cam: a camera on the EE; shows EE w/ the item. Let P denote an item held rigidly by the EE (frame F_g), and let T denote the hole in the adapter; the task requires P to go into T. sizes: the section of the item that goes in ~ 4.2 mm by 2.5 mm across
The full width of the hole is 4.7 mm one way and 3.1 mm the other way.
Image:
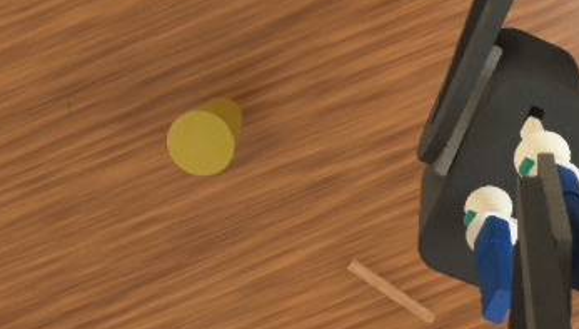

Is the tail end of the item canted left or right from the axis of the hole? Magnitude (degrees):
right, 3 deg
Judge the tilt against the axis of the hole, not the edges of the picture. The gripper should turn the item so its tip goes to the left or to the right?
So the tip goes to the right.
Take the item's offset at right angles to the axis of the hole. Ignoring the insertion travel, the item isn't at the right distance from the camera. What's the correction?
Move it farther from the camera.
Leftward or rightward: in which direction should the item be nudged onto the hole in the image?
Rightward
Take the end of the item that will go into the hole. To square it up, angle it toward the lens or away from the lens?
Away from the lens
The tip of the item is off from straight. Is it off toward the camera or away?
toward
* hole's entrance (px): x=534, y=117
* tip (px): x=529, y=127
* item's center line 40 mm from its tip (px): x=567, y=221
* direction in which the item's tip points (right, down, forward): [-0.07, -0.49, 0.87]
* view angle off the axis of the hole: 20 deg
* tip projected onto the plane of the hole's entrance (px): x=526, y=112
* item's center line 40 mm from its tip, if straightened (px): x=551, y=215
